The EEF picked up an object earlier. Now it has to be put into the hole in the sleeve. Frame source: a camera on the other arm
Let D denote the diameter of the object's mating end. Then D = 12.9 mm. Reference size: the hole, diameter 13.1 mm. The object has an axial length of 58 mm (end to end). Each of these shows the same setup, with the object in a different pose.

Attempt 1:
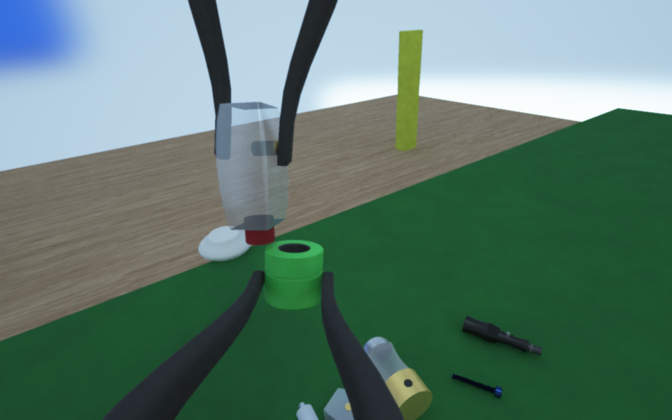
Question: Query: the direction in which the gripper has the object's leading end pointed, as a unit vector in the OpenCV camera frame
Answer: [0.03, 0.98, 0.18]

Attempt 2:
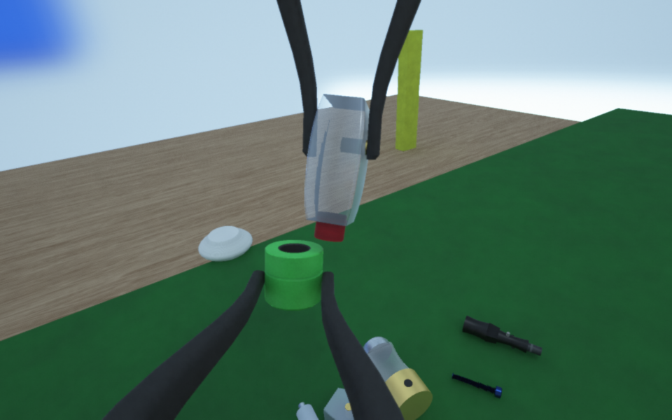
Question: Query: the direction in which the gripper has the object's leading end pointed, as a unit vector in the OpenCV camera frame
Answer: [-0.14, 0.99, 0.07]

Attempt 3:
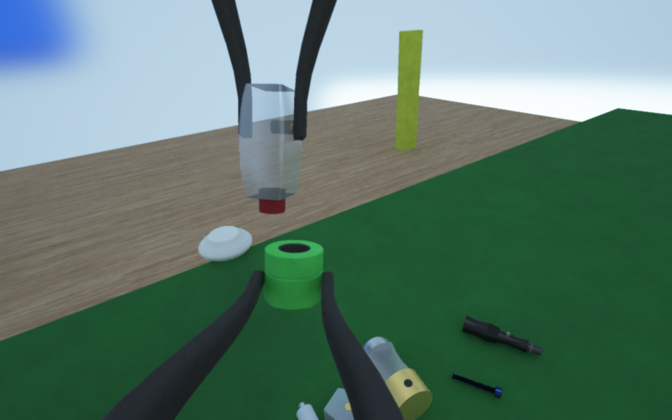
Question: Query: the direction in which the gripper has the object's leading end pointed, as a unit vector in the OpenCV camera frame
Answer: [-0.04, 0.98, 0.19]

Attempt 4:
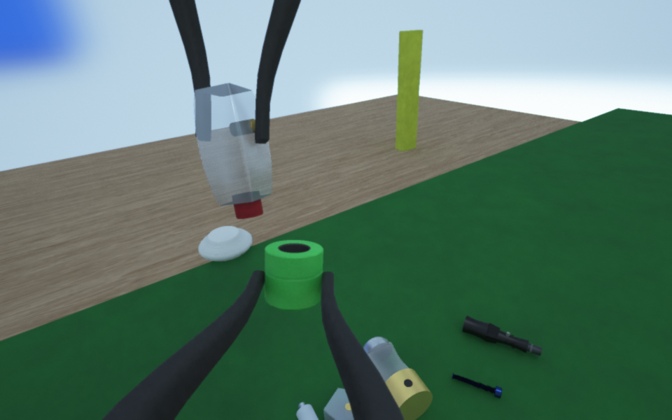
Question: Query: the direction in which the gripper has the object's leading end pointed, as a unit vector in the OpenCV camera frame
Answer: [0.15, 0.97, 0.17]

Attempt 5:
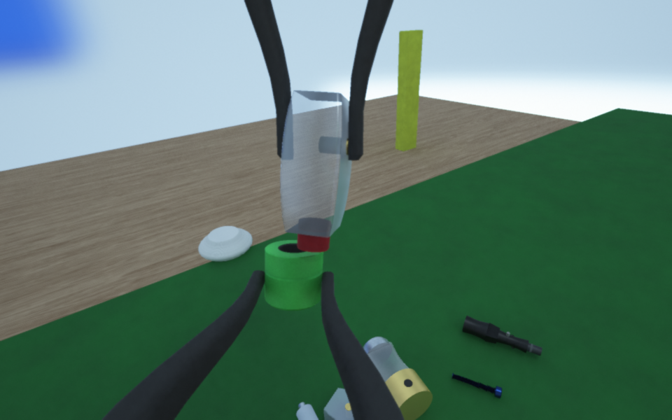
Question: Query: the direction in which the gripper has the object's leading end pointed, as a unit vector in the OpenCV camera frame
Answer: [-0.08, 0.98, 0.17]

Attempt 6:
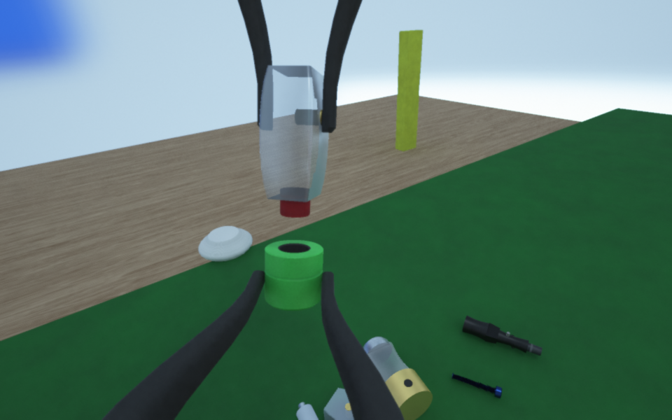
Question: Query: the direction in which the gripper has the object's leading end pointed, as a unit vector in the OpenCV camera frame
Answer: [-0.04, 0.98, 0.19]

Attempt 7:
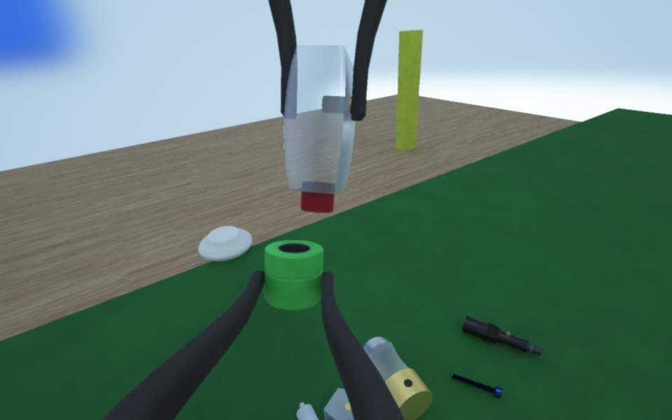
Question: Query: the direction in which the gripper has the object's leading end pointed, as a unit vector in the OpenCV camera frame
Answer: [-0.07, 0.99, 0.12]

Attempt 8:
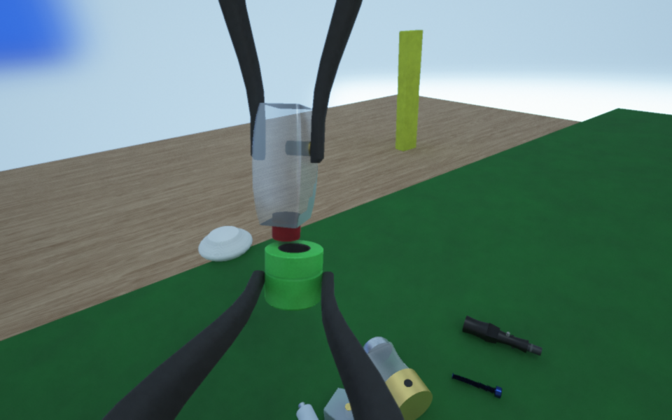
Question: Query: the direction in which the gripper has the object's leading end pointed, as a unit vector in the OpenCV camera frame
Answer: [-0.04, 0.98, 0.19]
